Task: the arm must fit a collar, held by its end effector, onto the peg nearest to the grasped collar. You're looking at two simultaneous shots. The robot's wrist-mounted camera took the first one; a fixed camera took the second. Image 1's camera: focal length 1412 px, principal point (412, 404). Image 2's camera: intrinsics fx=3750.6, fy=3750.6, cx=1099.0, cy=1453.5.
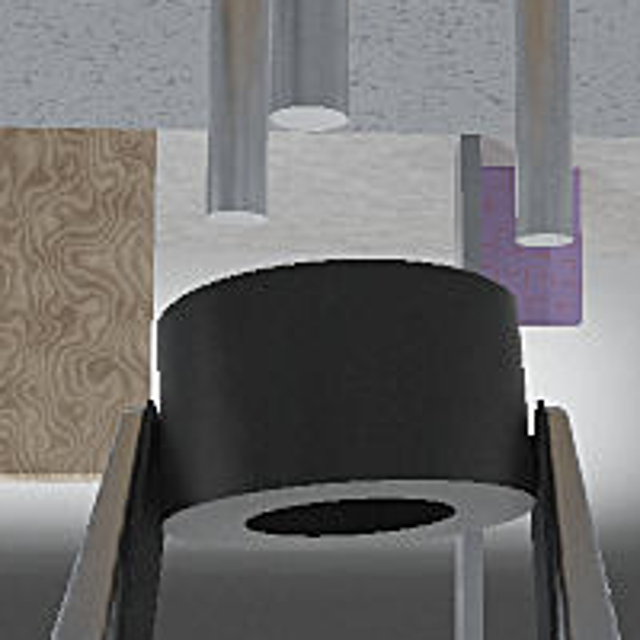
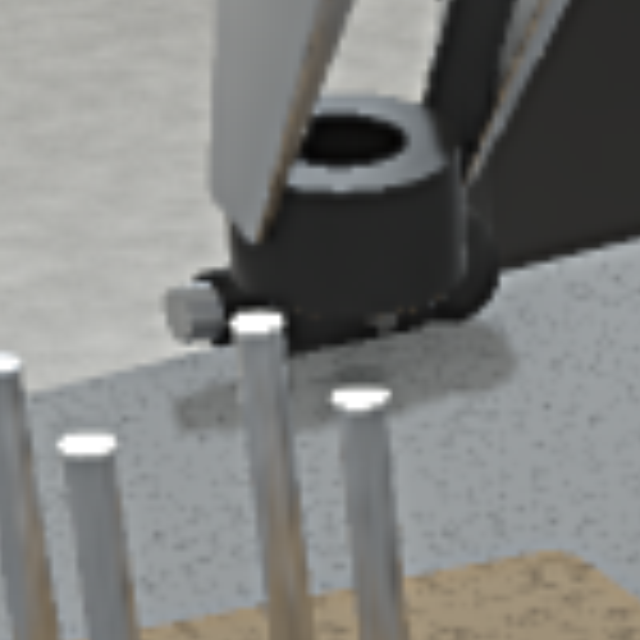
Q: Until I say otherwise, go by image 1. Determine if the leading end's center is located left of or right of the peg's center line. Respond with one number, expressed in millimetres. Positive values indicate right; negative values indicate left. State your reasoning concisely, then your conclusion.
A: Leading end at (338, 320), peg at (309, 119)
Gap along the axis ≈ 20.5 mm
Pushed straight on, it lands at (339, 103)
Its miss has a component of 30.4 px right
Scale that way ≈ 10.6 px/mm
Offset = 30.4 / 10.6 = 2.9 mm
=> 2.9
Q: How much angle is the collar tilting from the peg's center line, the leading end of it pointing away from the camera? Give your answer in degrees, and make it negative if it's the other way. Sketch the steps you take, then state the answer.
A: If it were straight, the collar would be seen about 80° from end-on
It's seen about 72° from end-on
Its rear end leans 80 - 72 = 8° towards the camera, so its leading end points away from the camera
=> 8
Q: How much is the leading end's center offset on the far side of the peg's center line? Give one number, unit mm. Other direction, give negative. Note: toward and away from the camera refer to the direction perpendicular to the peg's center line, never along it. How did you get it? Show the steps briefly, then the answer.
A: Image 1: leading end at (338, 320), peg at (309, 119)
Image 2: leading end at (349, 266), peg at (359, 397)
Let g be the gap along the axis, d the offset away from image 1's camera, and s the offset to the right in image 1
s ≈ 2.9 mm
In image 1 it looks 18.0 mm out along the axis: 0.95 g + 0.31 d = 18.0
In image 2 it looks 0.3 mm across the axis (right is positive): -0.55 d - 0.83 s = 0.3
Solving: g = 20.6 mm, d = -4.9 mm
=> -4.9
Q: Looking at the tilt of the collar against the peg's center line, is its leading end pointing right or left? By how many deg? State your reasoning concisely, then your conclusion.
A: Leading end at (338, 320)
10 mm back along its center line: (345, 427)
If it were straight, that would be at (337, 429)
The difference has a component of 7.0 px right
At about 11.13 px/mm, that's 7.0 / 11.13 = 0.6 mm
Its rear end leans asin(0.6 / 10) = 3° that way, so its leading end points left
=> Left, 3°
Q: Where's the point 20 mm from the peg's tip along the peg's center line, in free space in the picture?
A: (307, 324)
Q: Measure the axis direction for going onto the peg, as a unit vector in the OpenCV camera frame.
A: [0.00, -0.99, 0.11]
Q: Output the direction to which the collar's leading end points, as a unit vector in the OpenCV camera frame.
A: [-0.07, -0.97, 0.25]
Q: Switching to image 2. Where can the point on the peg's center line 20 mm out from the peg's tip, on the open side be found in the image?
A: (346, 258)
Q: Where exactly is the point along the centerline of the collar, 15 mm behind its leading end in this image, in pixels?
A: (341, 163)
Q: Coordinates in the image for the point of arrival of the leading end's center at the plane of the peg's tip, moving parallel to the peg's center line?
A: (363, 409)
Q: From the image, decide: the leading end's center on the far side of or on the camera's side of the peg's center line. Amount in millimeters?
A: Camera's side, 5.6 mm
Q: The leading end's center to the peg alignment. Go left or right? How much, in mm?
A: Left, 0.3 mm
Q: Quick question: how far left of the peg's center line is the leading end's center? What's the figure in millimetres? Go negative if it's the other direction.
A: -0.3
